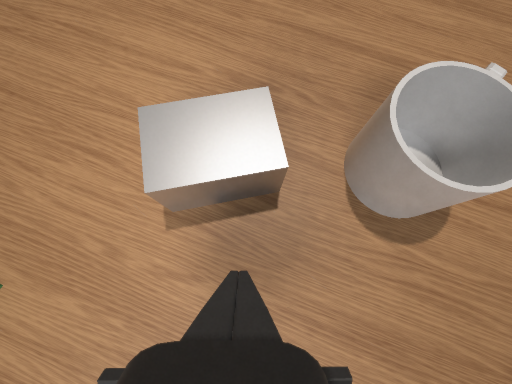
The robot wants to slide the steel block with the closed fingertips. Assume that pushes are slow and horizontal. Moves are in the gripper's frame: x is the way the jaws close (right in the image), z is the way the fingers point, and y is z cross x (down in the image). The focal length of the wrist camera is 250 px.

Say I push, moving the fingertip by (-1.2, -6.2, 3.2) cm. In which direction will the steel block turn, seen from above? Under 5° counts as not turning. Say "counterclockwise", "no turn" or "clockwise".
no turn

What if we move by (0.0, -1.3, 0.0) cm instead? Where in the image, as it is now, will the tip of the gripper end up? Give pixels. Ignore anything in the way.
(238, 258)
